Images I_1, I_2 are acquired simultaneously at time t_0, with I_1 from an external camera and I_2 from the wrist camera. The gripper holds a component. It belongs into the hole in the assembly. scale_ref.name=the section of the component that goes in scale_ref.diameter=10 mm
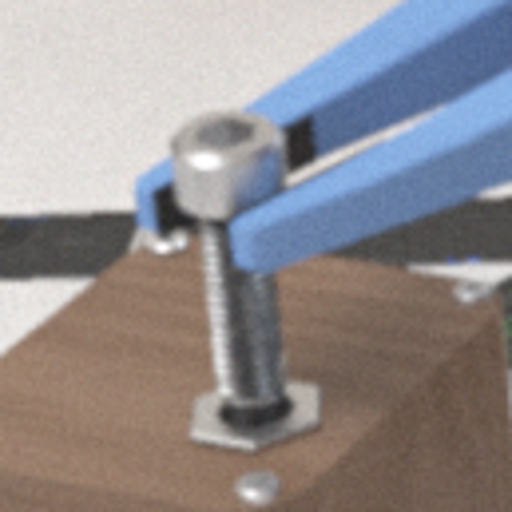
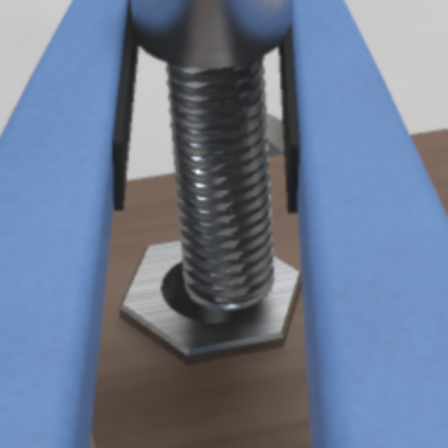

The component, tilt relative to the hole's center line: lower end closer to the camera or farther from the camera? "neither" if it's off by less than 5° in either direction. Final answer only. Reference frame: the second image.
neither
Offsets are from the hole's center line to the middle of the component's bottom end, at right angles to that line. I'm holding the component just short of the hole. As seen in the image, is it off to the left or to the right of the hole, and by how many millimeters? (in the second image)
To the right, 2 mm
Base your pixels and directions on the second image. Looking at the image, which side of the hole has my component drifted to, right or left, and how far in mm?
Right, 2 mm
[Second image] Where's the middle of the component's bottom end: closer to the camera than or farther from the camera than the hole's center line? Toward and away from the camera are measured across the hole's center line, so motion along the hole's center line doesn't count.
Closer
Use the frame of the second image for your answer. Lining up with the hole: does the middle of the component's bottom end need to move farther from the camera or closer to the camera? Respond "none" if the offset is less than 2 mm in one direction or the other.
none
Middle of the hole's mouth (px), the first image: (255, 409)
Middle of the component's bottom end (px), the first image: (253, 388)
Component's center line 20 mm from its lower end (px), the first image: (239, 264)
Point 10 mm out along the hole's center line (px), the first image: (246, 346)
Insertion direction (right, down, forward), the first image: [0.08, 0.89, 0.45]
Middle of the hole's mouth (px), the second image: (212, 287)
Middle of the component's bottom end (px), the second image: (229, 282)
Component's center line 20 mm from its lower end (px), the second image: (219, 125)
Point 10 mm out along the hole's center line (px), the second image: (213, 213)
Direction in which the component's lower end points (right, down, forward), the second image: [0.06, 0.90, 0.43]
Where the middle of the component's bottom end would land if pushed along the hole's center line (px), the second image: (229, 297)
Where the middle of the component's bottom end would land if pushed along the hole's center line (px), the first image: (254, 401)
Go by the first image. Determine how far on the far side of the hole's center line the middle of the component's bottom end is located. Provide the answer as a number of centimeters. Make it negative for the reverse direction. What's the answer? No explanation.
+0.2
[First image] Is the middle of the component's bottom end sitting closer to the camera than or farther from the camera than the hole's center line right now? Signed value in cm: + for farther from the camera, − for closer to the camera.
+0.2
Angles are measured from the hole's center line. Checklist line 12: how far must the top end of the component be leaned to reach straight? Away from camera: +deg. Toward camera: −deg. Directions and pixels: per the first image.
3°
